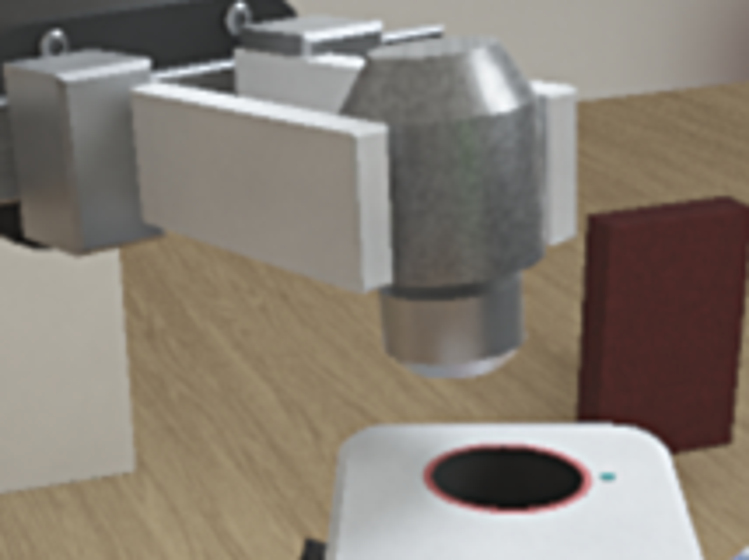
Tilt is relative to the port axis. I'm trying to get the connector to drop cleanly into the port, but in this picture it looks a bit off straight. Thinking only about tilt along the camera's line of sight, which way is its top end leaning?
Away from the camera
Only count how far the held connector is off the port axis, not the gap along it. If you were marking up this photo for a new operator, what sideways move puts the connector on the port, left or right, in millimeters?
Right, 7.0 mm
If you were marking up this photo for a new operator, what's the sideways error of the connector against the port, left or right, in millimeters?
Left, 7.0 mm
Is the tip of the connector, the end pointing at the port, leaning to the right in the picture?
Yes
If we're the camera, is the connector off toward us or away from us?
away from us
